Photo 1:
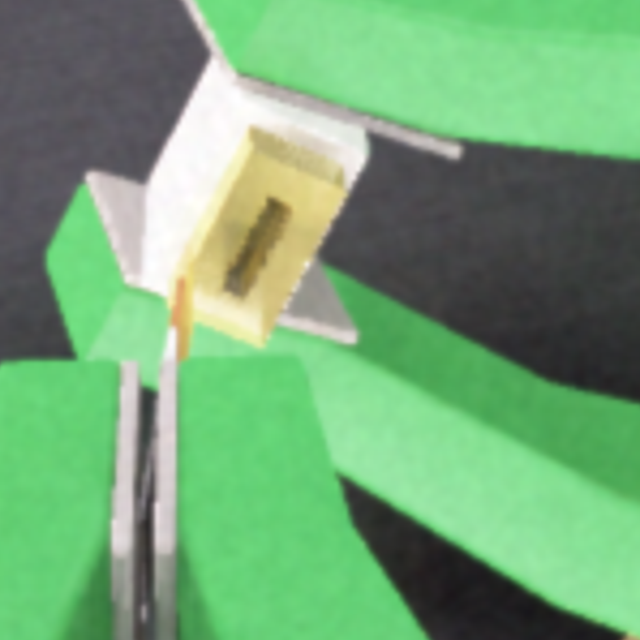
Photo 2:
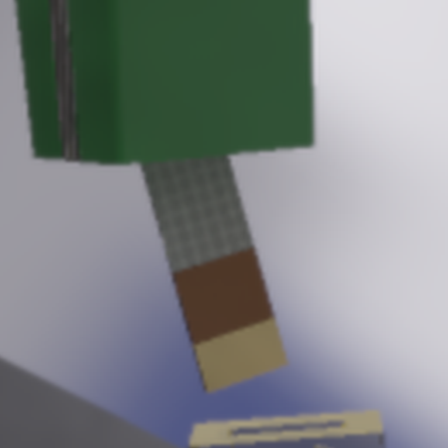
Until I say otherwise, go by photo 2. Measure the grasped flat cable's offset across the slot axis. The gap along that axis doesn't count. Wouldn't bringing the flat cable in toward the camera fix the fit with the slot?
Yes

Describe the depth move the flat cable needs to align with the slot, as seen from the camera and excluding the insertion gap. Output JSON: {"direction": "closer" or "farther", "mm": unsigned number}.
{"direction": "closer", "mm": 4}

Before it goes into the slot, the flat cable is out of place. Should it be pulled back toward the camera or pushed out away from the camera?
Pulled back

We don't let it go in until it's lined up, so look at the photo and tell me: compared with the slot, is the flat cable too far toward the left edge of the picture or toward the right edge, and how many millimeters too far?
Toward the left edge, 3 mm

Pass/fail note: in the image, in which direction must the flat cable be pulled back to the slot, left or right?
Right

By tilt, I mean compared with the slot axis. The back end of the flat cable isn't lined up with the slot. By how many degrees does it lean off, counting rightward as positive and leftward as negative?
-11°

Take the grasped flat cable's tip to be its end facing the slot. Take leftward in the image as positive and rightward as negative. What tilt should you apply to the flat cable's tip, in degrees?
11°

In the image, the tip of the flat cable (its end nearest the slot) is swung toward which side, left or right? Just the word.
right
